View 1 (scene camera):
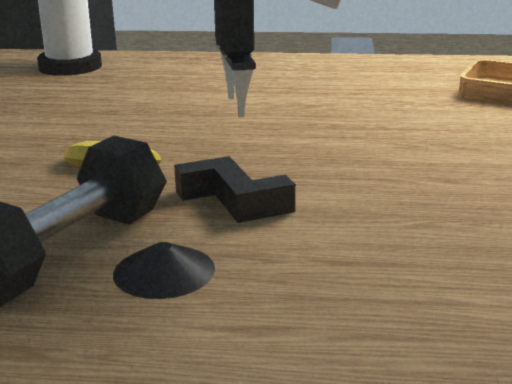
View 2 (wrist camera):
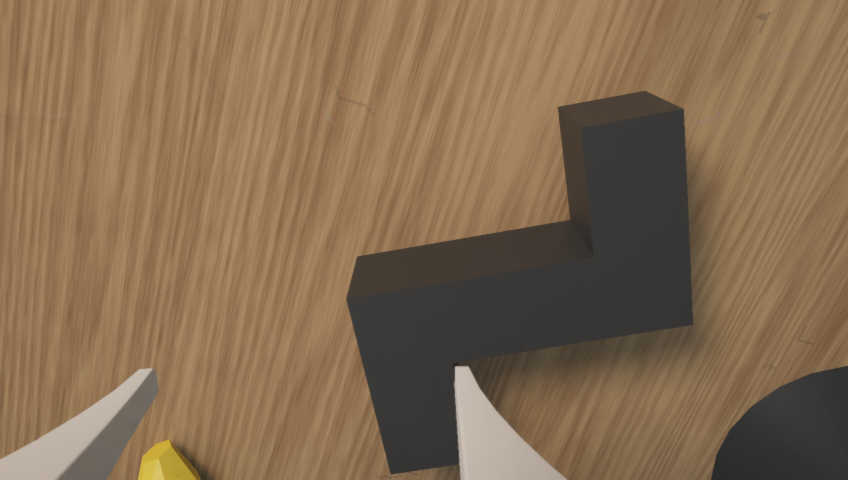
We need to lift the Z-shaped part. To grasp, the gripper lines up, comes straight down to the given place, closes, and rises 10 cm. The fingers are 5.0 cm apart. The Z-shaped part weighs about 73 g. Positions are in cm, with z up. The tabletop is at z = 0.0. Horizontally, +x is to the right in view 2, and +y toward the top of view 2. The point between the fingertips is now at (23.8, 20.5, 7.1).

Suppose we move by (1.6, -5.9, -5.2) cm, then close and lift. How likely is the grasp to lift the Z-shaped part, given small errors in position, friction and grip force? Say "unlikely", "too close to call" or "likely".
too close to call
